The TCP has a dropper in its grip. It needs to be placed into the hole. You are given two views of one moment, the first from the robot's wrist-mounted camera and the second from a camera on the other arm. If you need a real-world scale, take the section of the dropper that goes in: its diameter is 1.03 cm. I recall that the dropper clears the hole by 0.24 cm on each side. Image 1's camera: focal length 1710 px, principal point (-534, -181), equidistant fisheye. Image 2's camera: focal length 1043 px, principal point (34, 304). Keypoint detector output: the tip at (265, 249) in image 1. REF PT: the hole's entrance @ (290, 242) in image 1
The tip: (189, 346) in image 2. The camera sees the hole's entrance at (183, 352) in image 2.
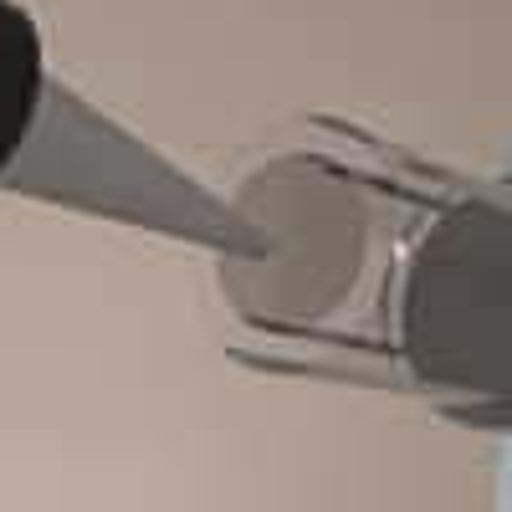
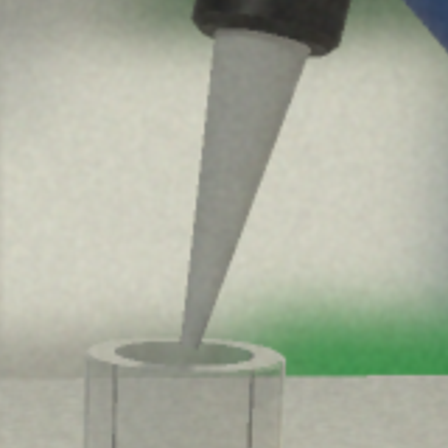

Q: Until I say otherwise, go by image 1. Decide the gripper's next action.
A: Tilt the dropper's back end 7 degrees toward the bottom of the picture and 10 degrees to the near side, pivoting on its tip. Shift the dropper 2.1 mm to the near side. Then push it straight in.

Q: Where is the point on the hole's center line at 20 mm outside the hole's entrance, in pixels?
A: (152, 202)

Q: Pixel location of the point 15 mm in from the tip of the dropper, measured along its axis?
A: (148, 192)

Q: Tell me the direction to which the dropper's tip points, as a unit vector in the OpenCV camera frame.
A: [0.86, 0.43, 0.26]

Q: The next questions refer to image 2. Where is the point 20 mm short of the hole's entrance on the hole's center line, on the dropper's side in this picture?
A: (188, 167)

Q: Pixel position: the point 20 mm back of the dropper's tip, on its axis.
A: (231, 169)

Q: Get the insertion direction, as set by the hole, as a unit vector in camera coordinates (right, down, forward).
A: [-0.01, 0.99, 0.13]

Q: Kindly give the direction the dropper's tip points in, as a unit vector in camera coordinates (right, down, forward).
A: [-0.21, 0.97, 0.12]

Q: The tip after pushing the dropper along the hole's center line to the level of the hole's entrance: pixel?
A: (189, 349)

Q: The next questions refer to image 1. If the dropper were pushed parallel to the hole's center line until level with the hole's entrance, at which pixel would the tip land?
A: (267, 249)

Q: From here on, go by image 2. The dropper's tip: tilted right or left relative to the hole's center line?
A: Left
